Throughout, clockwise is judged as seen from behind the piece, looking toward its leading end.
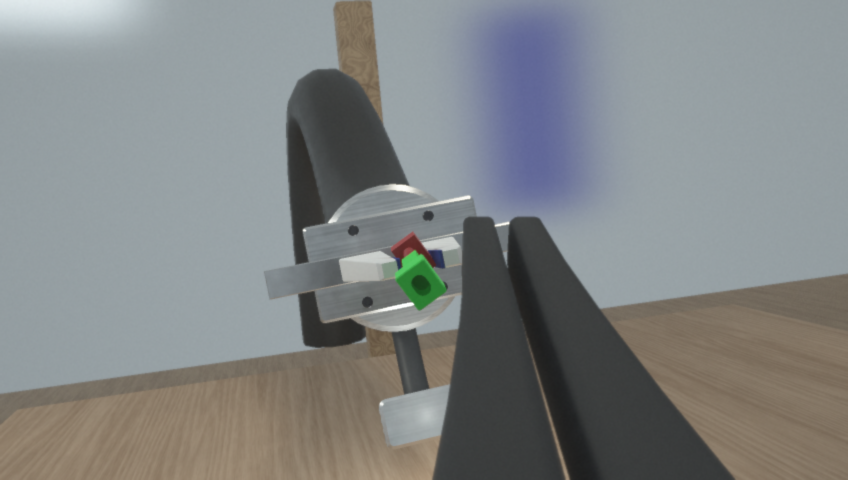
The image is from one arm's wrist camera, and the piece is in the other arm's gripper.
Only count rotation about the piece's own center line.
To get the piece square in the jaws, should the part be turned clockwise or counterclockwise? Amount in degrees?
26 degrees counterclockwise
